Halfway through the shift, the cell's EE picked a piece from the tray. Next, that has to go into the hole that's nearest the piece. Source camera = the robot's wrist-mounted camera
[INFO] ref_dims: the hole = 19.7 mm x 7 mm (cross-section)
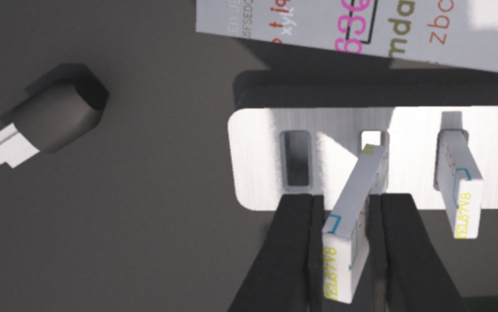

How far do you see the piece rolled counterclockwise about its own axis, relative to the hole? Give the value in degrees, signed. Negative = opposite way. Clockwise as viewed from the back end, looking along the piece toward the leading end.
0

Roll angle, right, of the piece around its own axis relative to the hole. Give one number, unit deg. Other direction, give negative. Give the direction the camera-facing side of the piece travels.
0

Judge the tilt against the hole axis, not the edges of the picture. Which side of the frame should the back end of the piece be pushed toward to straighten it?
Right

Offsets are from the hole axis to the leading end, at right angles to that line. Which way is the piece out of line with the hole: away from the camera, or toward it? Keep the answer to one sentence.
It is out of line toward the camera.

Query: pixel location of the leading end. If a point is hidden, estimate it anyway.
[376, 173]

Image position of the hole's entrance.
[373, 161]

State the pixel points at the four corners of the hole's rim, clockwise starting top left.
[362, 133], [385, 133], [384, 188], [362, 188]

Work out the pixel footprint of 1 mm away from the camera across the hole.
2.8

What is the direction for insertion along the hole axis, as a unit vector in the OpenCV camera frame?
[0.00, -0.40, 0.92]

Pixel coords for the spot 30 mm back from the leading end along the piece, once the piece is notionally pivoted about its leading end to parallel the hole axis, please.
[384, 252]

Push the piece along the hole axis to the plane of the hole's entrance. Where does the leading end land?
[373, 146]
